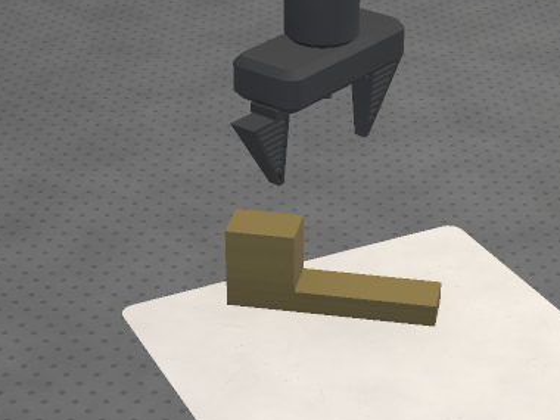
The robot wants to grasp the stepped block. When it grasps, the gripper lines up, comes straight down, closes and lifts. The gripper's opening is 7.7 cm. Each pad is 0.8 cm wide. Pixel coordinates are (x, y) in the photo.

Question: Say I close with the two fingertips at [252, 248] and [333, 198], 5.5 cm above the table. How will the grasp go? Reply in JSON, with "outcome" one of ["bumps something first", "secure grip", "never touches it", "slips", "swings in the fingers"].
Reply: {"outcome": "never touches it"}
